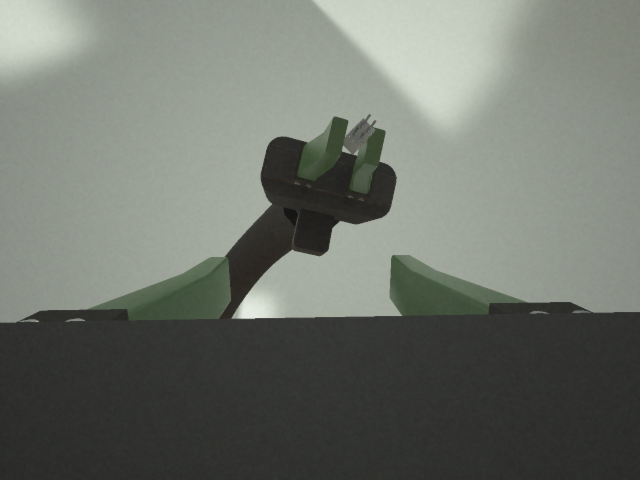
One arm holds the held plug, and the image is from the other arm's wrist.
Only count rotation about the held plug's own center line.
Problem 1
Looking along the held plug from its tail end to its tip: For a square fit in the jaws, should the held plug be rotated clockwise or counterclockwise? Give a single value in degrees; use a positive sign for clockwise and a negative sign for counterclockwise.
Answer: 31
